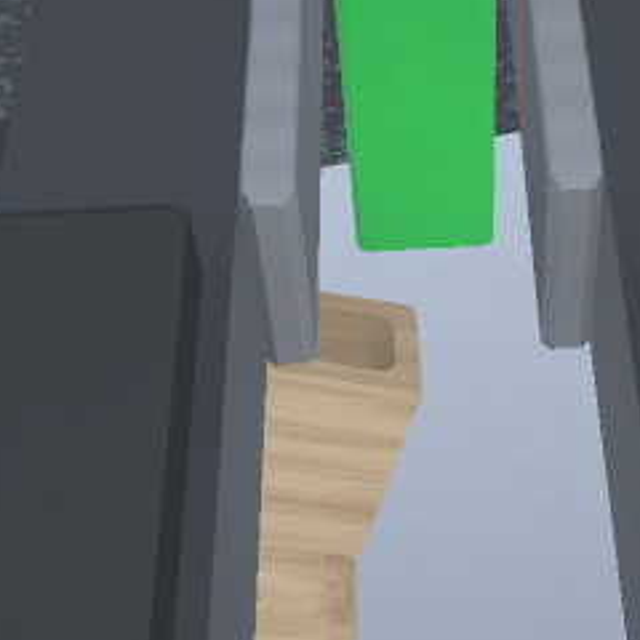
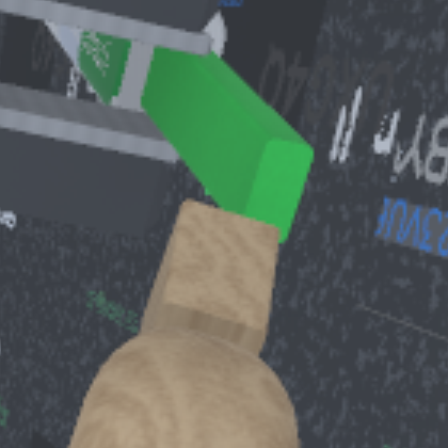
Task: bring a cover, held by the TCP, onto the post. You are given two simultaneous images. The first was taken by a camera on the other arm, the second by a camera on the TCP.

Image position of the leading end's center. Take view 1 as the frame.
[323, 332]
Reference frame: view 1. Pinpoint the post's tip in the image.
[424, 219]
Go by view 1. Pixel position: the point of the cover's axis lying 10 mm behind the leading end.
[286, 439]
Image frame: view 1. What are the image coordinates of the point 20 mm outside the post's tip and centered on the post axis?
[430, 376]
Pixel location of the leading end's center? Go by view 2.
[210, 273]
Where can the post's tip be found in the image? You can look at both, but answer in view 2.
[276, 192]
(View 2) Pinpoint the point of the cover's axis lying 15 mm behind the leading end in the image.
[191, 375]
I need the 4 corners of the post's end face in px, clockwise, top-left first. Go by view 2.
[268, 137], [316, 147], [284, 245], [237, 236]
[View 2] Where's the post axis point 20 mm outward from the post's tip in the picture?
[345, 269]
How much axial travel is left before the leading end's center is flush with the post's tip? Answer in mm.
4 mm
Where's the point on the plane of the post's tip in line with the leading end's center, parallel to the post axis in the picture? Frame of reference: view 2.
[198, 256]
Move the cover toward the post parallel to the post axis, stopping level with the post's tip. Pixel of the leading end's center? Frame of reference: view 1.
[318, 294]
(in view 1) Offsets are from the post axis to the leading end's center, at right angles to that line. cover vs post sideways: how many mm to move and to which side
7 mm, right
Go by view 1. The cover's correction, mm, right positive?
7 mm
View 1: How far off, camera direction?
5 mm too close to the camera.
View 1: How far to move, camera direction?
5 mm away from the camera.
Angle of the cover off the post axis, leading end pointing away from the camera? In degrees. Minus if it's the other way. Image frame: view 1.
14.7
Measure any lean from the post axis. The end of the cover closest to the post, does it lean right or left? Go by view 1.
It leans right.
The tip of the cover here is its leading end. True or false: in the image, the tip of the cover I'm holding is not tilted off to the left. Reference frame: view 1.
True
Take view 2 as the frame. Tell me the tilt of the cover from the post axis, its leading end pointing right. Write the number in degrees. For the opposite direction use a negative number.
18.9
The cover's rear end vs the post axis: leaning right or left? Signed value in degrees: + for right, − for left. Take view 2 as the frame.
-18.9
